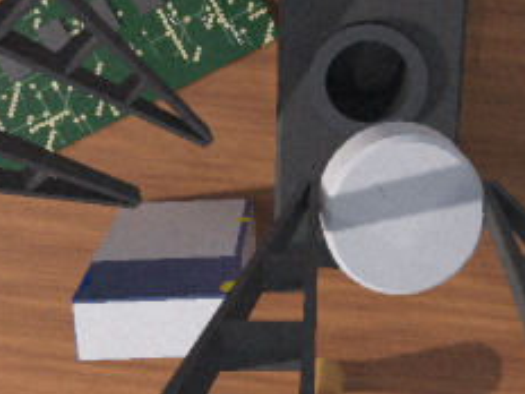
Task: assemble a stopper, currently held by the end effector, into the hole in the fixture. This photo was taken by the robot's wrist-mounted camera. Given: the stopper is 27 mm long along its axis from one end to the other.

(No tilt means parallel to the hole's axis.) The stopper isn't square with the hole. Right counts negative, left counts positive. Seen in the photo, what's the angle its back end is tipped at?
-8°
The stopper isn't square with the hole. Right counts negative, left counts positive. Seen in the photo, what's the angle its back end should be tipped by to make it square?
8°
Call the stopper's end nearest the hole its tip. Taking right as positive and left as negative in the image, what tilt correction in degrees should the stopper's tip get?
8°
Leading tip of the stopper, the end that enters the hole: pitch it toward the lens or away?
Toward the lens
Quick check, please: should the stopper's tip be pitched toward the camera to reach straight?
Yes
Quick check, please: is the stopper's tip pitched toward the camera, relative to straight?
No
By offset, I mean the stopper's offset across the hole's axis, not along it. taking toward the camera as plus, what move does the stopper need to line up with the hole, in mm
+5.8 mm
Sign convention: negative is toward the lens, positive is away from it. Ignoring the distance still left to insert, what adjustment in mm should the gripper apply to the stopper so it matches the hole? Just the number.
-5.8
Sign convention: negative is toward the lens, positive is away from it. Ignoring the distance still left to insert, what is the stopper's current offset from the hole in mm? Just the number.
5.8
